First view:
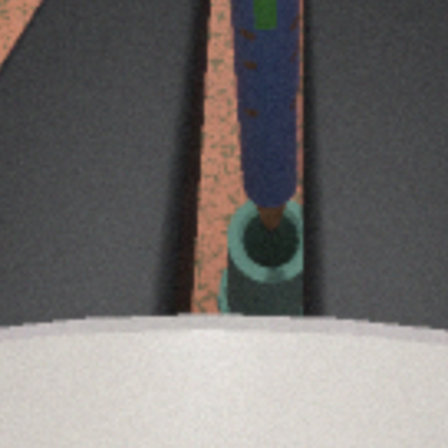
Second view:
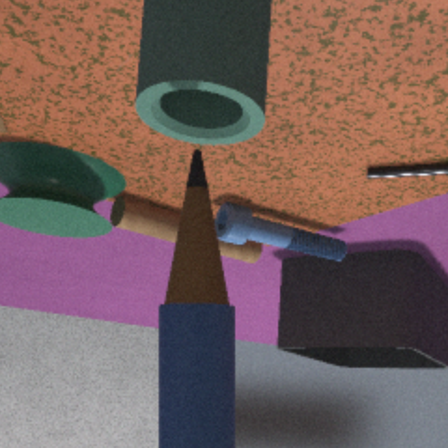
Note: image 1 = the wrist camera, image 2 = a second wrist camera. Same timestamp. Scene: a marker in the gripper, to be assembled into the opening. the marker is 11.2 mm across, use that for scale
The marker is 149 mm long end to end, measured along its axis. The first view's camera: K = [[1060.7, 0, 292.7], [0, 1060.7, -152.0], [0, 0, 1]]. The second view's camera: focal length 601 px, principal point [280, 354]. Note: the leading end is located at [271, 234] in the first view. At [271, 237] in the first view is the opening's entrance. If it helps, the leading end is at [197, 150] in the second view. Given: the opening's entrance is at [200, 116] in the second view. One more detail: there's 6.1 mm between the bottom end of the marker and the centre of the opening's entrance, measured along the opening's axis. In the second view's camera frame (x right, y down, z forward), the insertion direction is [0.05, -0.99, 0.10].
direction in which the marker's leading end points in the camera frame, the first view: [0.00, 0.71, 0.70]
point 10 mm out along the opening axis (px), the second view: [196, 180]
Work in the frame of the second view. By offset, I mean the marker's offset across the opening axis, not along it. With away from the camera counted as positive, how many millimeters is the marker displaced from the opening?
-1 mm
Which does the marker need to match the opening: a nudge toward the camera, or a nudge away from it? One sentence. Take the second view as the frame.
It needs a nudge away from the camera.
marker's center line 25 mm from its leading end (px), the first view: [270, 175]
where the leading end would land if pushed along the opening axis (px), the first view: [270, 244]
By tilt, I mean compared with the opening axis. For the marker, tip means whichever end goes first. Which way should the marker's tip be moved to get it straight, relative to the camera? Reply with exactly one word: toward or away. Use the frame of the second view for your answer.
away
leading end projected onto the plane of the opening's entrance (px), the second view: [199, 111]
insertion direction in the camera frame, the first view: [-0.05, 0.64, 0.77]
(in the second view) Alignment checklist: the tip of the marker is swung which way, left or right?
left
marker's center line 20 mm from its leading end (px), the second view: [197, 287]
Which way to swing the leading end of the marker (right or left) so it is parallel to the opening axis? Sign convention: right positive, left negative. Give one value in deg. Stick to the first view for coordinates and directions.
-4
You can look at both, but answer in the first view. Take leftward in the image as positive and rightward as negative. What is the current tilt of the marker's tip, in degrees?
-4°
